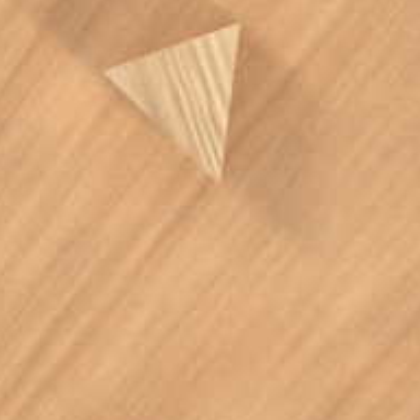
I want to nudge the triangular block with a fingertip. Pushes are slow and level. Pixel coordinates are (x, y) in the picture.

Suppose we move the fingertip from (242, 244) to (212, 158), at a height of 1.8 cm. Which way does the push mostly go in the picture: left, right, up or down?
up

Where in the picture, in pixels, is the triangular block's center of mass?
(190, 91)

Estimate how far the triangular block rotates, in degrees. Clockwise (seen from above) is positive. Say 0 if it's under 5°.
0
